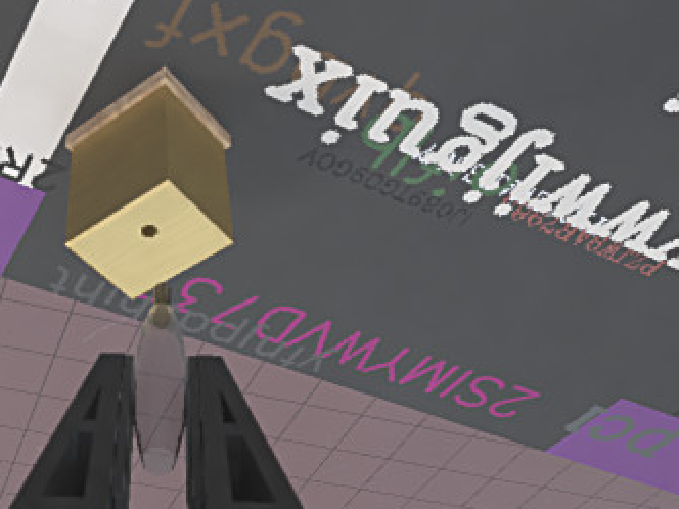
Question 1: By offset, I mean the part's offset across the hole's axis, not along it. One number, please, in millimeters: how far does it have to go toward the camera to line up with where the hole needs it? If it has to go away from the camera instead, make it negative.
+2.1 mm
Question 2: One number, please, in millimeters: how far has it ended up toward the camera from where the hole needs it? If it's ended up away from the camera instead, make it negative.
-2.1 mm
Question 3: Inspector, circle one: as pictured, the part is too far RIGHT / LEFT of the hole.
Right
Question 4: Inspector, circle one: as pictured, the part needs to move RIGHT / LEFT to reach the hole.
Left
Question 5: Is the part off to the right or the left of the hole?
It's off to the right.
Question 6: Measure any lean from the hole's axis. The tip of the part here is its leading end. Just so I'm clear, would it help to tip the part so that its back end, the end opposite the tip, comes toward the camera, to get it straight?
No
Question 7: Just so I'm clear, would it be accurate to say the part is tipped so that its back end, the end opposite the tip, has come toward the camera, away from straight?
Yes
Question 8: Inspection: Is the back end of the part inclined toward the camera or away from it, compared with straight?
The back end is inclined 22° toward the camera.
